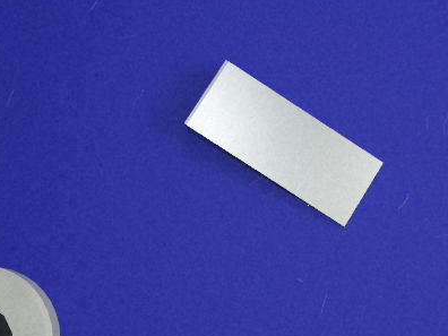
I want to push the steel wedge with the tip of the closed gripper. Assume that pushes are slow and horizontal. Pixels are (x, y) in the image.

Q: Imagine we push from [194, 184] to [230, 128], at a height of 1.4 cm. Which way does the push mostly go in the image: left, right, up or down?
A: up

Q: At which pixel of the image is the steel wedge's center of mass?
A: [265, 132]

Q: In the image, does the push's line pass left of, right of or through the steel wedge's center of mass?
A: Left of it

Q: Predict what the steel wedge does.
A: It slides, and turns clockwise by about 10° (seen from above).
